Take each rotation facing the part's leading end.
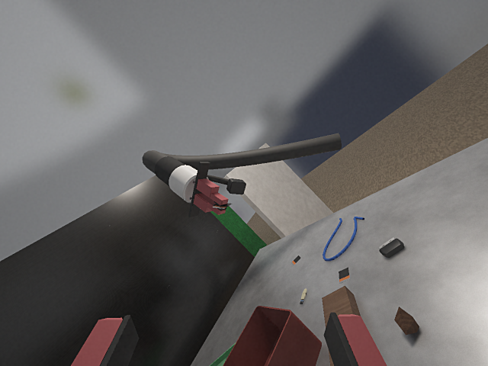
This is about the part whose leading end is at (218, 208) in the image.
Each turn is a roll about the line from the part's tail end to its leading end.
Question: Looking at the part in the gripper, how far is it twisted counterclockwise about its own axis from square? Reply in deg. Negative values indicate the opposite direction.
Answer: 16.1
